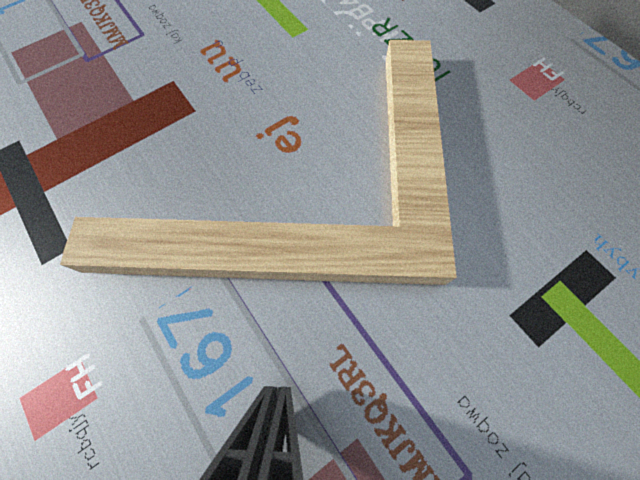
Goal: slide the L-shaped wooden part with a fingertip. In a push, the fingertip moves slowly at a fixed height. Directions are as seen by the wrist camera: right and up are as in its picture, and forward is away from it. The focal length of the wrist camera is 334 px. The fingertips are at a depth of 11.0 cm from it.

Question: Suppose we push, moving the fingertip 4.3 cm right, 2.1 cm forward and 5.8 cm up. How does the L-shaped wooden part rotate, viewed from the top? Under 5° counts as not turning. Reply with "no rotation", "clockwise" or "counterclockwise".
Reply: counterclockwise

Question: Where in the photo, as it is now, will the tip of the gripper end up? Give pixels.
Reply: [392, 231]

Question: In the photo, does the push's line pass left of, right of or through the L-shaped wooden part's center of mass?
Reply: Right of it
